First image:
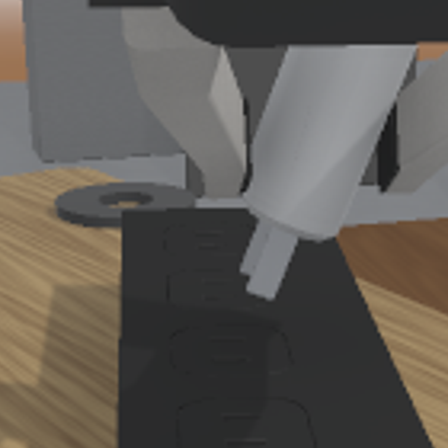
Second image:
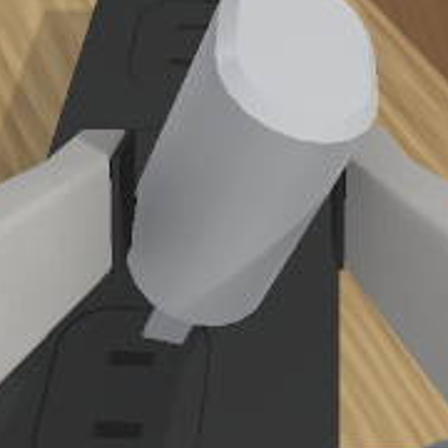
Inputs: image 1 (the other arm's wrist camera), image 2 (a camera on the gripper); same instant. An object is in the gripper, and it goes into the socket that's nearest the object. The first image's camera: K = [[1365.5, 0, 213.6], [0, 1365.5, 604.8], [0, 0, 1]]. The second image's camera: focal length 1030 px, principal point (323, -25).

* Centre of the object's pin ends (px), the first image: (255, 285)
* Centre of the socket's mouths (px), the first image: (229, 349)
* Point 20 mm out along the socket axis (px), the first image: (229, 259)
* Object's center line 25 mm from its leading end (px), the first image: (298, 178)
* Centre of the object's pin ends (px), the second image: (166, 302)
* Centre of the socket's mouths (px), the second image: (124, 391)
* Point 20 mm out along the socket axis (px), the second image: (112, 315)
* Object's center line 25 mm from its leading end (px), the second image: (215, 209)
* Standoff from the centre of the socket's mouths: 11.6 mm
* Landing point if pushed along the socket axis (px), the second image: (170, 345)
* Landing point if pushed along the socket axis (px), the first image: (255, 335)
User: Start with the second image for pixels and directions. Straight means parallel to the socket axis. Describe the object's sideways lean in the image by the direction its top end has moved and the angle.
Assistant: Right, 20°
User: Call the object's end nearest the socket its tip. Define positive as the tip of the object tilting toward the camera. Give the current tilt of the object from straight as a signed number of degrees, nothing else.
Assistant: -7
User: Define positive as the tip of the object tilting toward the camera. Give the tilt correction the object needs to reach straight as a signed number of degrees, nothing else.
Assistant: 7
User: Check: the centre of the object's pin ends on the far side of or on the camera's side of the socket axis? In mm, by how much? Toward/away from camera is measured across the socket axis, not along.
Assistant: 6.8 mm to the far side
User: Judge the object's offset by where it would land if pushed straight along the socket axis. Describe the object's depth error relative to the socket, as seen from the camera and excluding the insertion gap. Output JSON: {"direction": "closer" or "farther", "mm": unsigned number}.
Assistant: {"direction": "farther", "mm": 6.8}
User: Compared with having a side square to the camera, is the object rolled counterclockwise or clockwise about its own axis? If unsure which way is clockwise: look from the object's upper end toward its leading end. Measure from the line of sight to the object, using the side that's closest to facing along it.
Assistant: Counterclockwise
